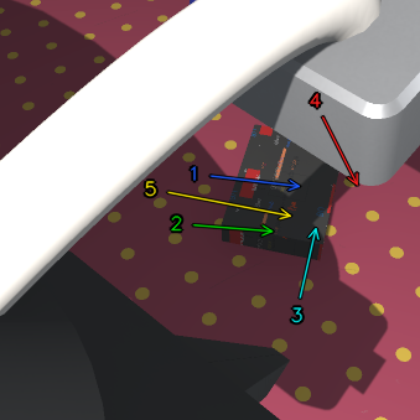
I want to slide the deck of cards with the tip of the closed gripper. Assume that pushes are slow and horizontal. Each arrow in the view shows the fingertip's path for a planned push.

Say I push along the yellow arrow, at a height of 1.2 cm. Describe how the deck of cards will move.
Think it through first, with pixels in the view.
The push goes from (168, 192) to (290, 215).
In the view, it goes mostly right.
The center of mass is at (285, 189).
The push's line passes below the center of mass.
Pushing right, below the center of mass, turns it counterclockwise.
Answer: It slides, and turns counterclockwise by about 35° (seen from above).
